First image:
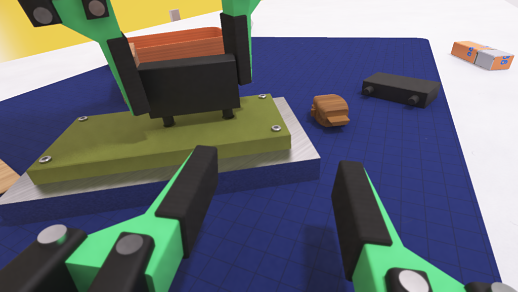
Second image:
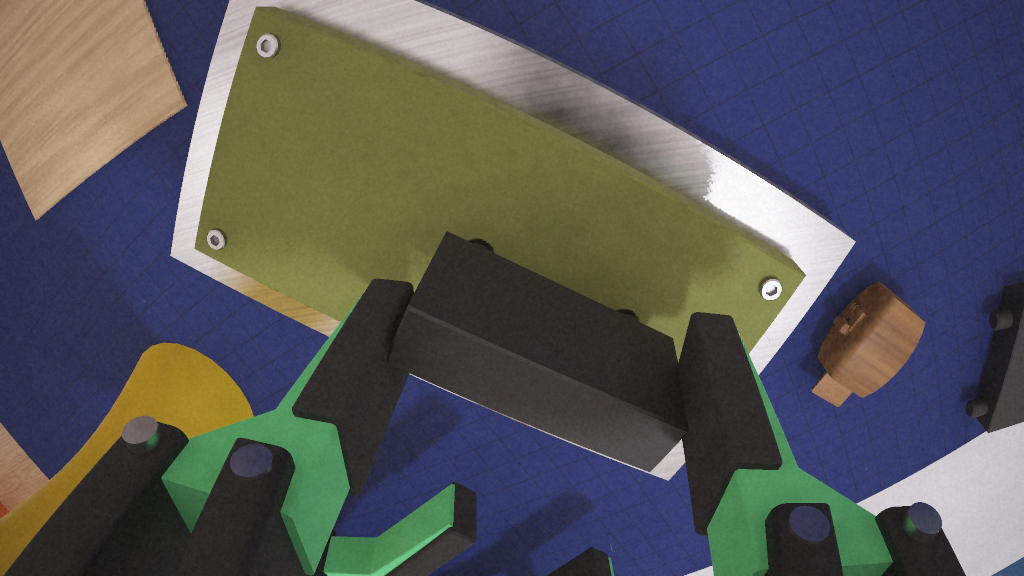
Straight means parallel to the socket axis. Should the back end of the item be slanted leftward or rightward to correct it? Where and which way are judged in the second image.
It should be slanted rightward.
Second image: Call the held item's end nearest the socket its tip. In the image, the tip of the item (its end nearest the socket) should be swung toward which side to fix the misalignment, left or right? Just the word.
left
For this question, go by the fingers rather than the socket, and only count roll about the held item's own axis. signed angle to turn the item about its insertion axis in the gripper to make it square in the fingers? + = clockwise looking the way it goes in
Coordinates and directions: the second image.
-22°
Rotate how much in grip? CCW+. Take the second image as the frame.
+22°
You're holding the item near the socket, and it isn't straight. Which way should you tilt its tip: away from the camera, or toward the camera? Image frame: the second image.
away
